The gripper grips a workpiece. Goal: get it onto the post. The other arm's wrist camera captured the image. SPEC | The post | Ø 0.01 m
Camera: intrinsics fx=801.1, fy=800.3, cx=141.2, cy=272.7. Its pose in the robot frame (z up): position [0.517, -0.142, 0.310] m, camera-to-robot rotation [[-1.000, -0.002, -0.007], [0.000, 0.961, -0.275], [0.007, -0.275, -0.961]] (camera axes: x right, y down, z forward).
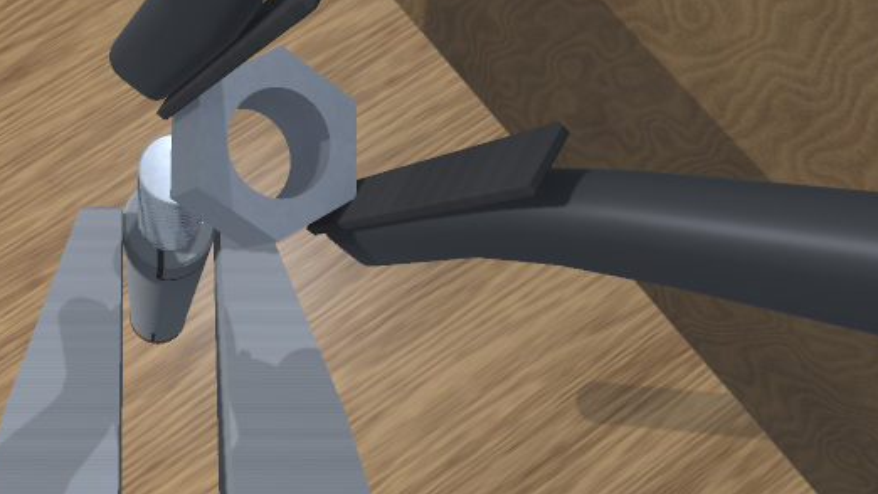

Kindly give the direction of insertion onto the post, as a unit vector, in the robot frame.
[-0.01, -0.07, -1.00]

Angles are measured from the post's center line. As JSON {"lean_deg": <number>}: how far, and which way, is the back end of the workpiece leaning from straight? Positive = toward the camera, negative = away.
{"lean_deg": 6}

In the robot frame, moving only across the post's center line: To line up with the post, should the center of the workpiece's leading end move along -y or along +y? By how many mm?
-y, 5 mm

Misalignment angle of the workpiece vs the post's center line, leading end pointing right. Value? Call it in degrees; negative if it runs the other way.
-17

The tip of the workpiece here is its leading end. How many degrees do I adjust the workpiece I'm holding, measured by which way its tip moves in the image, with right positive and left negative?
17°

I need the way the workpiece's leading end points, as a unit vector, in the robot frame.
[0.26, -0.23, -0.94]

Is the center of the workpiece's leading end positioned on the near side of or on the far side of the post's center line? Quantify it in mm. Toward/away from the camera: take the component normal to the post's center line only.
near side, 3 mm

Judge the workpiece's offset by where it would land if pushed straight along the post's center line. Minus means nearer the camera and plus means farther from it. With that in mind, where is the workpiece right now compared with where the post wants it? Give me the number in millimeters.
-3 mm
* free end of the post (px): (176, 168)
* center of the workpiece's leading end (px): (244, 159)
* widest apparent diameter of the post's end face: 76 px
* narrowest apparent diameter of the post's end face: 72 px
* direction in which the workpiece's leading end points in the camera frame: [-0.27, 0.04, 0.96]
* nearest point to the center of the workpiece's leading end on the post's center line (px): (183, 113)
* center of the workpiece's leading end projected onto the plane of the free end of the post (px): (226, 207)
